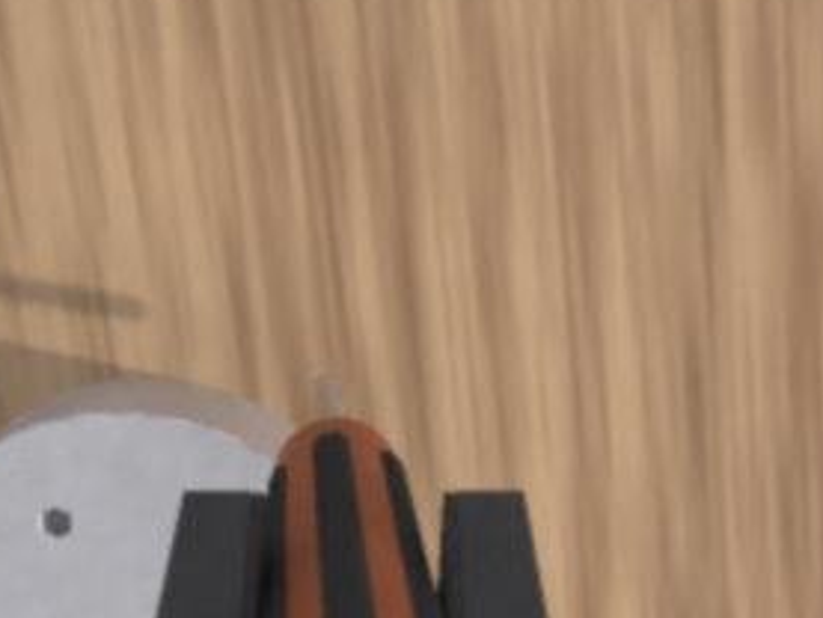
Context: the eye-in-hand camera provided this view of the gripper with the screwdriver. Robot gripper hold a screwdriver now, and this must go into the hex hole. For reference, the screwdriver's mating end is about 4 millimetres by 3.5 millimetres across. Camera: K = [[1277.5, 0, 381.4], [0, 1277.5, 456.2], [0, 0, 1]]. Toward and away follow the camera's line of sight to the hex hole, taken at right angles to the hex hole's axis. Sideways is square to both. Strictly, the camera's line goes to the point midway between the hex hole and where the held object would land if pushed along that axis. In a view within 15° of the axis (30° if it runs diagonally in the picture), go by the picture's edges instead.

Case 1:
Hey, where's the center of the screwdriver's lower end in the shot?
(326, 385)

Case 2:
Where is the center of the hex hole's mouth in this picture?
(55, 523)

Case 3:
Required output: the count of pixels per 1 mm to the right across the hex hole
7.0

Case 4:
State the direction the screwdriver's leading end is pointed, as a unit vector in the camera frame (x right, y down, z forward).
[-0.07, -0.34, 0.94]

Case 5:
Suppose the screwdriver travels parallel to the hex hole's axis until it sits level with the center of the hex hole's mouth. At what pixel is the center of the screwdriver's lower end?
(326, 385)

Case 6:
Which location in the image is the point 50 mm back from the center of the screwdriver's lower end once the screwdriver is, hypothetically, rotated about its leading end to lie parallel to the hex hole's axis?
(306, 482)

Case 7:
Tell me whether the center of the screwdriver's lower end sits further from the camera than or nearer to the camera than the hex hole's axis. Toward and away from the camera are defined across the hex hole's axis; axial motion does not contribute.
nearer

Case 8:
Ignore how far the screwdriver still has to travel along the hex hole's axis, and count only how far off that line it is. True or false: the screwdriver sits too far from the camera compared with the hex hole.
False

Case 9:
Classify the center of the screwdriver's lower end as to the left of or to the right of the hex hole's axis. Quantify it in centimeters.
right, 2.34 cm

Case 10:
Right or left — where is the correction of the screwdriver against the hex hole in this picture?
Left

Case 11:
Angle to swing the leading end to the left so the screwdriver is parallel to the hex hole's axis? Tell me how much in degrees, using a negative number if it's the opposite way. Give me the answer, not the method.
-6

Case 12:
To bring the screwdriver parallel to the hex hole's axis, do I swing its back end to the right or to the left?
left

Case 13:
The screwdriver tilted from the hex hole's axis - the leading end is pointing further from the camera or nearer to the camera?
nearer
